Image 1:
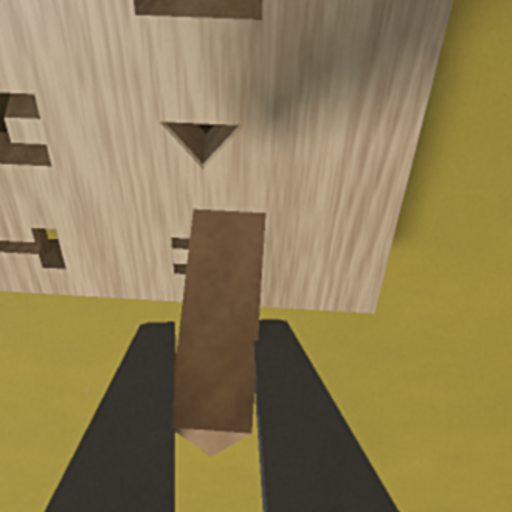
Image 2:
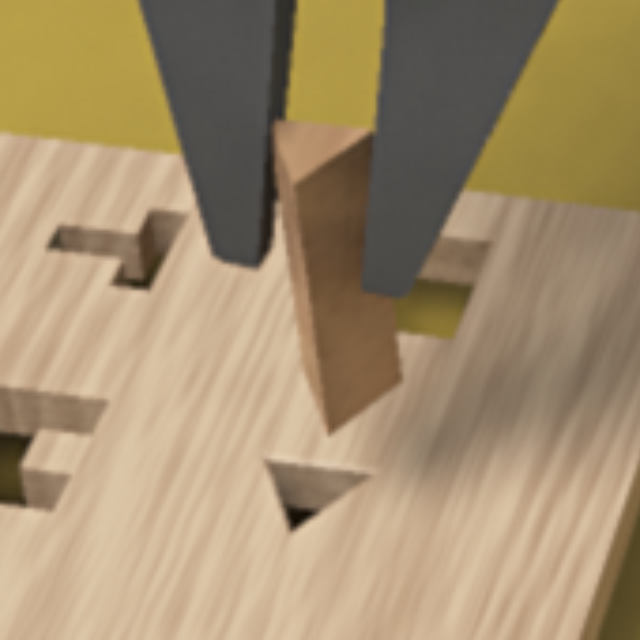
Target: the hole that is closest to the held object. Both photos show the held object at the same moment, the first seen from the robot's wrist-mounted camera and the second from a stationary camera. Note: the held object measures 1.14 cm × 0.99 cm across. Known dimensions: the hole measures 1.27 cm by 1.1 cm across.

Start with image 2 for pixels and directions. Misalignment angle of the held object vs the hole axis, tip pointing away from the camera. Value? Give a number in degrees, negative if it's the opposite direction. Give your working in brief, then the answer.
If it were straight, the held object would be seen about 48° from end-on
It's seen about 47° from end-on
Its tail end leans 48 - 47 = 1° nearer to the camera, so its tip points further from the camera
Answer: +1
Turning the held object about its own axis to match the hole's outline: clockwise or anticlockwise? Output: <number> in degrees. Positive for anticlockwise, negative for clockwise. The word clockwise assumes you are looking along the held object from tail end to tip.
-1
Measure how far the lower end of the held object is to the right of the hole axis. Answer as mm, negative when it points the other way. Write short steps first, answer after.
Tip at (344, 396), hole at (310, 485)
Gap along the axis ≈ 15.9 mm
Pushed straight in, it lands at (355, 500)
Its miss has a component of 43.3 px to the right
Scale that way ≈ 8.93 px/mm
Offset = 43.3 / 8.93 = 4.8 mm
Answer: +4.8
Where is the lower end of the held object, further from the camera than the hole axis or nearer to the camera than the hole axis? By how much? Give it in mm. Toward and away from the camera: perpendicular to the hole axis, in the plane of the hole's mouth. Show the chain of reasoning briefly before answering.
Image 2: tip at (344, 396), hole at (310, 485)
Image 1: tip at (229, 222), hole at (201, 139)
Let g be the gap along the axis, d the offset away from image 2's camera, and s the offset to the right in image 2
s ≈ 4.8 mm
In image 2 it looks 9.3 mm out along the axis: 0.73 g + 0.68 d - 0.01 s = 9.3
In image 1 it looks 12.7 mm out along the axis: 0.77 g - 0.58 d - 0.28 s = 12.7
Solving: g = 15.8 mm, d = -3.2 mm
Answer: nearer, 3.2 mm
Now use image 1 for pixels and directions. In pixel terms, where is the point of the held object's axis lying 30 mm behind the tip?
(214, 398)
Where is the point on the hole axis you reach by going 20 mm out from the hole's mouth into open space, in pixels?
(191, 237)
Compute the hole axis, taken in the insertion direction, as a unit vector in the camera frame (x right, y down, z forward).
[0.08, -0.80, 0.59]
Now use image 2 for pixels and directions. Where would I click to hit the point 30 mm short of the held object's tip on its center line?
(317, 188)
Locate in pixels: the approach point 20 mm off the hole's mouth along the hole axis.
(295, 353)
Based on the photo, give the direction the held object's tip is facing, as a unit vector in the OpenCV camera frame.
[0.00, 0.77, 0.64]
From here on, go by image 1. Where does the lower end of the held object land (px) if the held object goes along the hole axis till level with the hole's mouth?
(235, 146)
